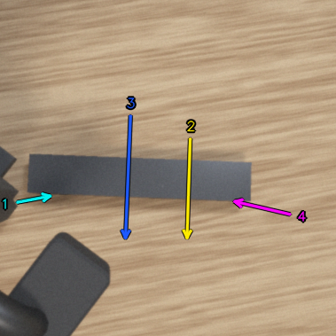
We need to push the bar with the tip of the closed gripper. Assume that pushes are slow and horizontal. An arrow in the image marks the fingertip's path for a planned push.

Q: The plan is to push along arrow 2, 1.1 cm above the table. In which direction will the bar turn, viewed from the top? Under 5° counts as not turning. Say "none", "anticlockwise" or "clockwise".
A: clockwise
